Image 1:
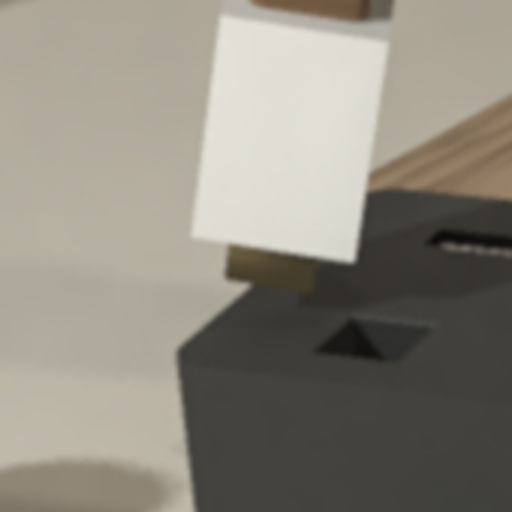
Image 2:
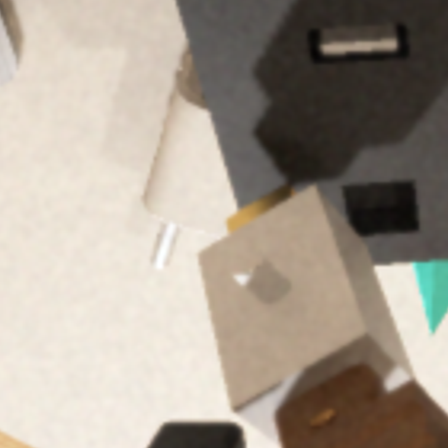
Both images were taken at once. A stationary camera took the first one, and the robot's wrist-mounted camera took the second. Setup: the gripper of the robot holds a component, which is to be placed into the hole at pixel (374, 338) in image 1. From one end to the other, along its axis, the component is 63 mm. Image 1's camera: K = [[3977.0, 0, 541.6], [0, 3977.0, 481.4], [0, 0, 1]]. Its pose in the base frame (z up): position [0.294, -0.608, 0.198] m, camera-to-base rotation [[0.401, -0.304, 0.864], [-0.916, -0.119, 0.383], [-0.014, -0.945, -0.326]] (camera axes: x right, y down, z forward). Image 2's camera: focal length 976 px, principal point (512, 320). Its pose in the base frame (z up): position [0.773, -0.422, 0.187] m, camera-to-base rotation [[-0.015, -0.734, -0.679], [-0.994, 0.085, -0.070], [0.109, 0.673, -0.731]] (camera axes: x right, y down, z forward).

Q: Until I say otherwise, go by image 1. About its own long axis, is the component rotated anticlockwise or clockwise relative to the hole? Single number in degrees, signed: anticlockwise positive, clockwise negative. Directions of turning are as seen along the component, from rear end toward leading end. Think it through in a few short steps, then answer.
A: Across its leading end, its midline runs from (229, 261) to (313, 274)
Matched to the hole, that would run from (234, 254) to (308, 280)
So it's rolled about 22° anticlockwise
So: +22
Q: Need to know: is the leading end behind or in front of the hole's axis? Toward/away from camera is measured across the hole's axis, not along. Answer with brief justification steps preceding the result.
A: Image 1: leading end at (271, 267), hole at (374, 338)
Image 2: leading end at (275, 220), hole at (382, 209)
Let g be the gap along the axis, d the offset away from image 1's camera, and s the offset to the right in image 1
s ≈ -11.0 mm
In image 1 it looks 9.3 mm out along the axis: 0.92 g + 0.4 d + 0.01 s = 9.3
In image 2 it looks 1.3 mm out along the axis: 0.69 g - 0.61 d - 0.39 s = 1.3
Solving: g = 5.4 mm, d = 11.0 mm
So: behind
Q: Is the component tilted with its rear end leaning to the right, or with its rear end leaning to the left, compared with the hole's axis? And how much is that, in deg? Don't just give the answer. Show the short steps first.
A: Leading end at (271, 267)
30 mm back along its center line: (305, 33)
If it were straight, that would be at (245, 23)
The difference has a component of 58.3 px to the right
At about 8.89 px/mm, that's 58.3 / 8.89 = 6.6 mm
Its rear end leans asin(6.6 / 30) = 13° that way, so its leading end points to the left
So: right, 13°
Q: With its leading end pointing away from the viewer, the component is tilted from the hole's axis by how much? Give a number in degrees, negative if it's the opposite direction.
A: +6
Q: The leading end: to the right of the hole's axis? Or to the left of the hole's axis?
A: left
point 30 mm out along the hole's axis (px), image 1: (351, 92)
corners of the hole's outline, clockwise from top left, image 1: (313, 351), (353, 315), (435, 325), (396, 361)
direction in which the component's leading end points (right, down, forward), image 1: [-0.16, 0.85, 0.50]
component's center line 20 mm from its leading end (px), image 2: (305, 319)
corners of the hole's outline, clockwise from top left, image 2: (342, 186), (414, 180), (419, 231), (351, 236)
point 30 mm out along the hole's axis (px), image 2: (388, 366)
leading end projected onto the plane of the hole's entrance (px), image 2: (277, 195)
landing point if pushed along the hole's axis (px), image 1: (275, 309)
